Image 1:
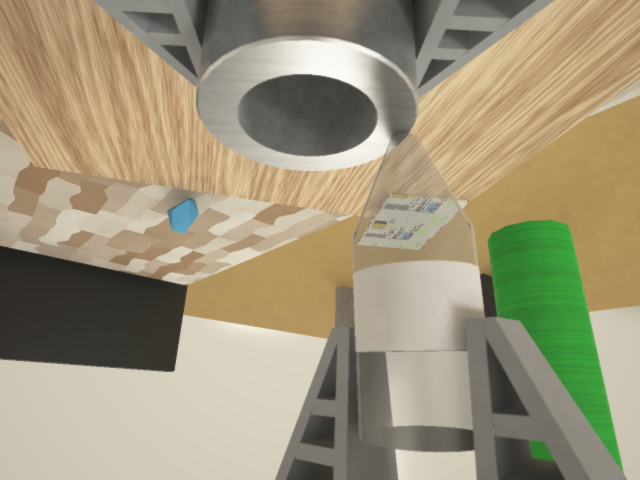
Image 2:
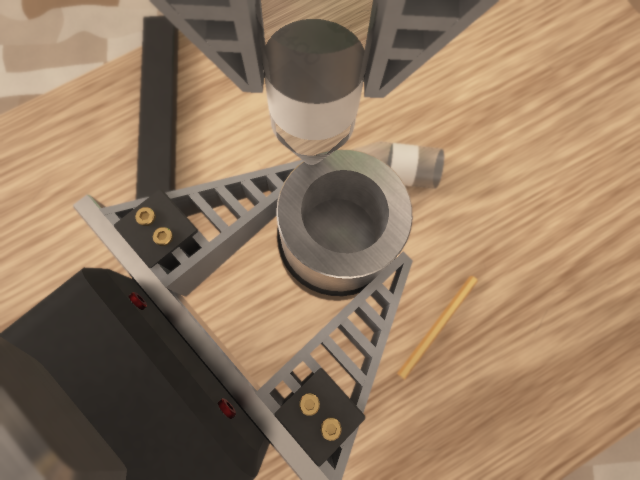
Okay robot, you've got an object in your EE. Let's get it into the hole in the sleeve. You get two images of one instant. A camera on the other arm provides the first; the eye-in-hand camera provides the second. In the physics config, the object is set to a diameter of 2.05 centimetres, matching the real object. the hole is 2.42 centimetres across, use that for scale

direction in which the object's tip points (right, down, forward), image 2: [-0.04, 0.31, 0.95]
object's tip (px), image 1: (403, 140)
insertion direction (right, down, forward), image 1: [0.02, -0.95, 0.30]
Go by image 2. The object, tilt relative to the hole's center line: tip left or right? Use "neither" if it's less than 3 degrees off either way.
neither
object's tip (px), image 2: (311, 156)
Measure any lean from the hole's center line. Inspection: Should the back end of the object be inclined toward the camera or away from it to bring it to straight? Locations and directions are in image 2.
The back end should be inclined 2.7° toward the camera.
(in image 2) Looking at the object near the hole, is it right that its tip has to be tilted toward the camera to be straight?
No
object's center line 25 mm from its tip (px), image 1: (414, 273)
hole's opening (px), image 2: (345, 210)
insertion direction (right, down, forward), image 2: [-0.04, 0.27, 0.96]
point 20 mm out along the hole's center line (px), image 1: (303, 230)
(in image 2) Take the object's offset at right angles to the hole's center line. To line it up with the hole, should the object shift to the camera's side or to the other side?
the camera's side
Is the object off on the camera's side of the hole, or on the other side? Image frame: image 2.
the other side
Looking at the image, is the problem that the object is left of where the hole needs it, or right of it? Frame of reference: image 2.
It's left of it.
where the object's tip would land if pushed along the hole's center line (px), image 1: (403, 139)
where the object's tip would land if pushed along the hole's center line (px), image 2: (311, 157)
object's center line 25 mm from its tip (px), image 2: (313, 100)
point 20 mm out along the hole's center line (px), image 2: (353, 180)
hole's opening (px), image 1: (307, 121)
